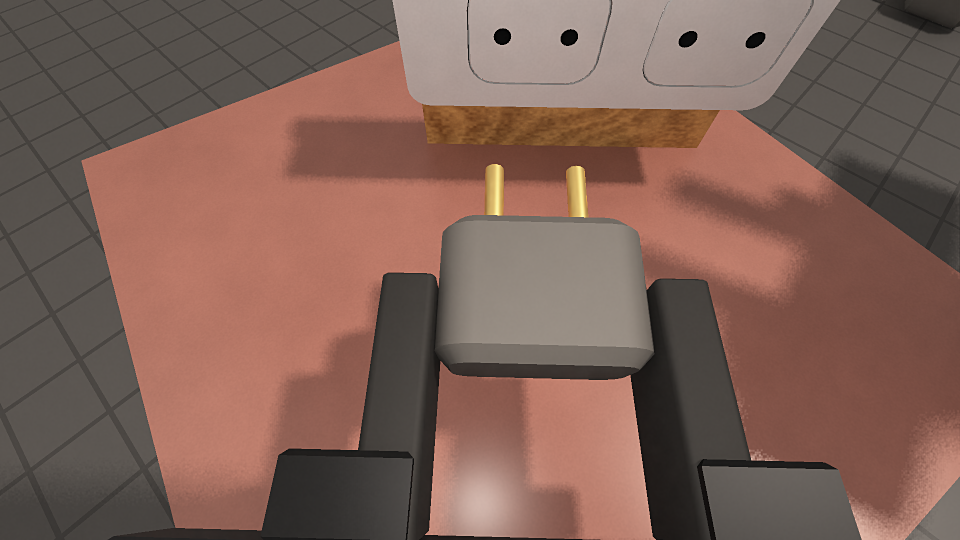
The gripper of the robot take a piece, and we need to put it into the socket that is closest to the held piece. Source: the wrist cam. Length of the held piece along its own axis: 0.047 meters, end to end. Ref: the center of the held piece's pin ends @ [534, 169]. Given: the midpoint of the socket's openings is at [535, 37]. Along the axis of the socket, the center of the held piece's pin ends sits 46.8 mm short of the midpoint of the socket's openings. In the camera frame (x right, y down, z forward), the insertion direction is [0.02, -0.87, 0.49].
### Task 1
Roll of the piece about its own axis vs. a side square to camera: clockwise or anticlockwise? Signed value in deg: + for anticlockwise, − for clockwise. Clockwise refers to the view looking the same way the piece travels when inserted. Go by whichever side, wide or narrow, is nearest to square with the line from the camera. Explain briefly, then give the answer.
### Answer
Across its tip, its midline runs from [485, 167] to [583, 170]
Square to the camera, that would run from [486, 171] to [585, 166]
So it's rolled about 8° clockwise
Answer: -8
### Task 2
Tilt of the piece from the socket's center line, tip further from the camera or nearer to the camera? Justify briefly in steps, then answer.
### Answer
Tip at [534, 169]
30 mm back along its center line: [538, 289]
If it were straight, that would be at [540, 281]
The difference has a component of 7.9 px further from the camera
At about 2.19 px/mm, that's 7.9 / 2.19 = 3.6 mm
Its tail end leans asin(3.6 / 30) = 7° that way, so its tip points nearer to the camera
Answer: Nearer
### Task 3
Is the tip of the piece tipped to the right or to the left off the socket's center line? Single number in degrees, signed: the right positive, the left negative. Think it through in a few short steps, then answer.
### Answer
Tip at [534, 169]
30 mm back along its center line: [538, 289]
If it were straight, that would be at [540, 281]
The difference has a component of 3.3 px to the left
At about 4.91 px/mm, that's 3.3 / 4.91 = 0.7 mm
Its tail end leans asin(0.7 / 30) = 1° that way, so its tip points to the right
Answer: 1
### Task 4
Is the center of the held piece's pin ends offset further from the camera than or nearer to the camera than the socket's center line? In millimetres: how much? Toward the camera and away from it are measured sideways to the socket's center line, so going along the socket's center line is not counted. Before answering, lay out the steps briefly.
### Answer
Tip at [534, 169], socket at [535, 37]
Gap along the axis ≈ 46.8 mm
Pushed straight in, it lands at [528, 46]
Its miss has a component of 8.5 px further from the camera
Scale that way ≈ 3.27 px/mm
Offset = 8.5 / 3.27 = 2.6 mm
Answer: 2.6 mm further
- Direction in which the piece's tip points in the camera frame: [0.03, -0.92, 0.38]
